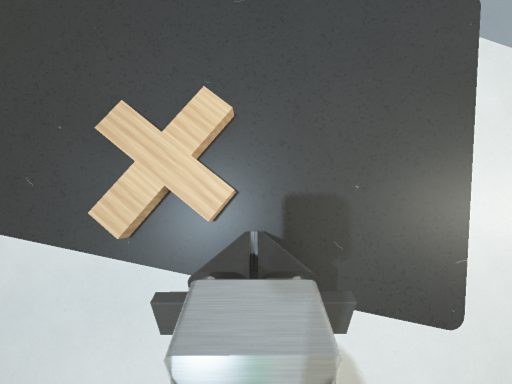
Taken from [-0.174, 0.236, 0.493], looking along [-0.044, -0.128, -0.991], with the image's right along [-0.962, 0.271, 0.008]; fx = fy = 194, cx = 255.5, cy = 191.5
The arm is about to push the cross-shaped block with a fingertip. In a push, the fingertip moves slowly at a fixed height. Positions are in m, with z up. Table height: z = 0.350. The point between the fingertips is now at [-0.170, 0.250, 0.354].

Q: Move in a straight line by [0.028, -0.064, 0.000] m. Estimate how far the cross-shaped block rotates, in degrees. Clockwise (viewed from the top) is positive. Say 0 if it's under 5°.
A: -11
